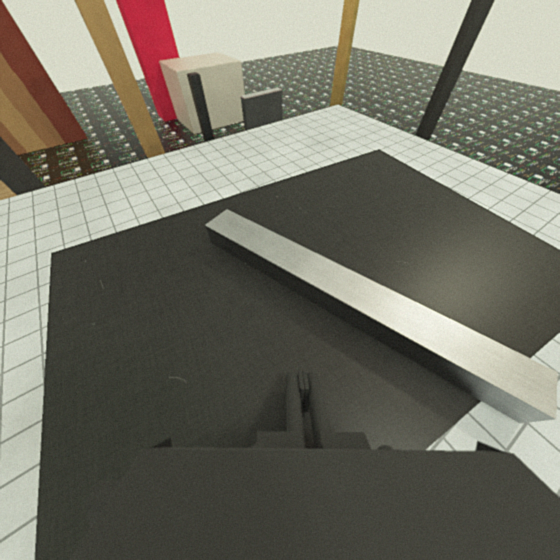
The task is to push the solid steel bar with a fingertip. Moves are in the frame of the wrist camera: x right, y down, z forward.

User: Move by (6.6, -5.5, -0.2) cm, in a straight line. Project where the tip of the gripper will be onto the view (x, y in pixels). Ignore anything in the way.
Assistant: (426, 279)

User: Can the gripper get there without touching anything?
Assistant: Yes.
